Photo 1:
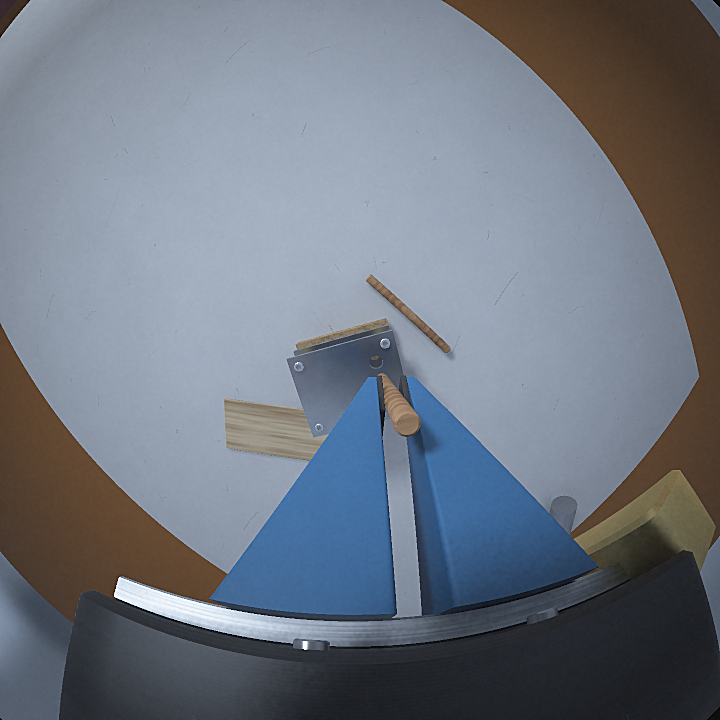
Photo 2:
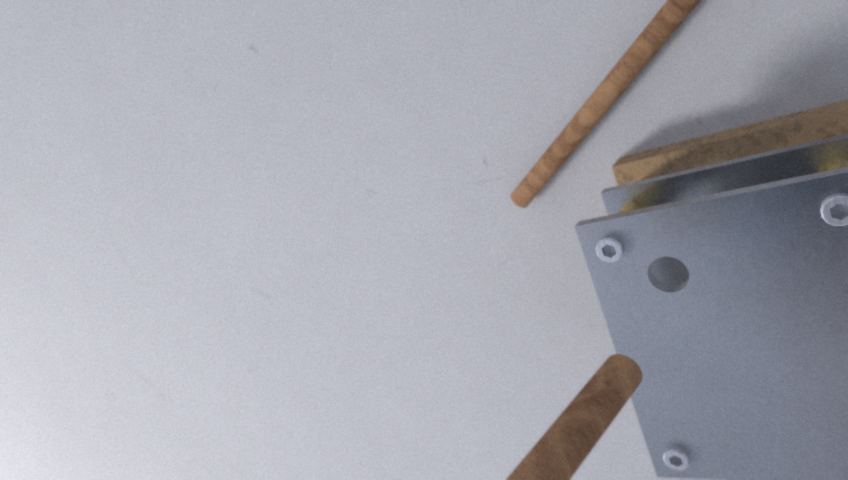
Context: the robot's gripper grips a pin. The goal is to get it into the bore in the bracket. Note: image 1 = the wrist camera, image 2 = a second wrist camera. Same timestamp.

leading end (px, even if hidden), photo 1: [381, 379]
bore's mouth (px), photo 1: [376, 362]
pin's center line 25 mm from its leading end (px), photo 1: [386, 388]
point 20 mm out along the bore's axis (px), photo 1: [379, 373]
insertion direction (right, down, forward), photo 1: [0.00, -0.23, 0.97]
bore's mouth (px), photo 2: [668, 274]
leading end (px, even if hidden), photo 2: [624, 369]
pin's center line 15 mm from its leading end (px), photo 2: [577, 430]
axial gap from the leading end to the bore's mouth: 32.4 mm
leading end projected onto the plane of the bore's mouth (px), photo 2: [664, 273]
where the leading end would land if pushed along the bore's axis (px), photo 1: [376, 361]

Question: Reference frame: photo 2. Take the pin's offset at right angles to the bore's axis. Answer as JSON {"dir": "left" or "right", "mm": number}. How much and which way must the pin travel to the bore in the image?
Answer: {"dir": "right", "mm": 0.6}

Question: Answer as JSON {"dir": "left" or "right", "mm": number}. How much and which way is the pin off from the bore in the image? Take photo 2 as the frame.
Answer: {"dir": "left", "mm": 0.6}

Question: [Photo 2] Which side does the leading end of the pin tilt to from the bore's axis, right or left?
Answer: right

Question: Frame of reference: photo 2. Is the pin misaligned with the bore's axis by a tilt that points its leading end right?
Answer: yes

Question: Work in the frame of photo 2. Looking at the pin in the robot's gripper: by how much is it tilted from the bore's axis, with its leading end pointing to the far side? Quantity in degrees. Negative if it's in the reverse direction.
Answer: -4.2

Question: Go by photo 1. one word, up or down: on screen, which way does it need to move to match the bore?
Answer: down
